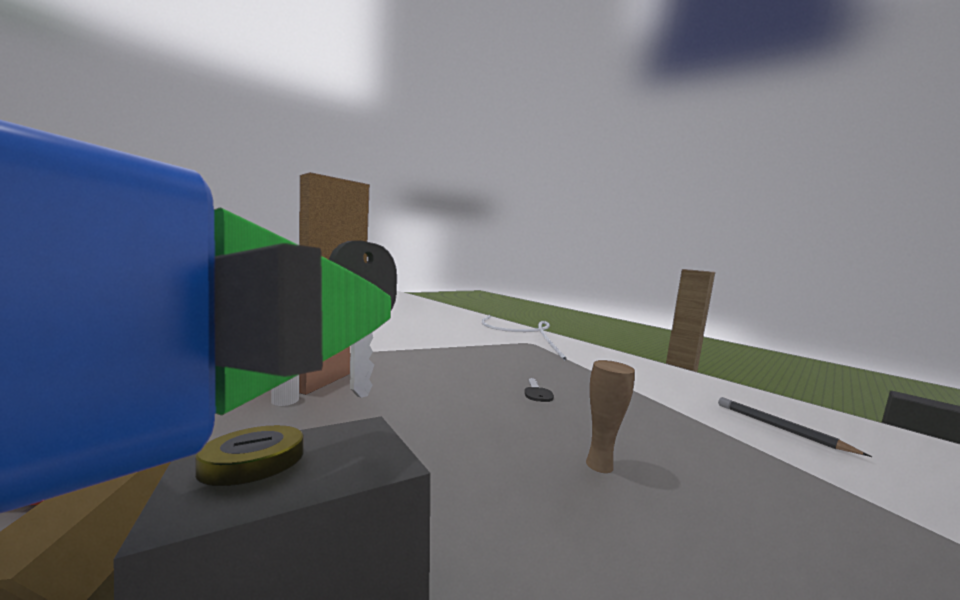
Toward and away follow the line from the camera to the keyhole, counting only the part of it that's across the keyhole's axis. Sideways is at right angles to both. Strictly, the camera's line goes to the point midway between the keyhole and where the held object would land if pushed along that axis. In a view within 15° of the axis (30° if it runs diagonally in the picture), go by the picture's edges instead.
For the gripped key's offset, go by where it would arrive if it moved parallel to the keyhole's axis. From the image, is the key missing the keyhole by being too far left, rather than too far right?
No
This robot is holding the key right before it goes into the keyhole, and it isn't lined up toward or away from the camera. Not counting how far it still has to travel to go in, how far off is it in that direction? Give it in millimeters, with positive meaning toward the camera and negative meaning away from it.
-5.3 mm
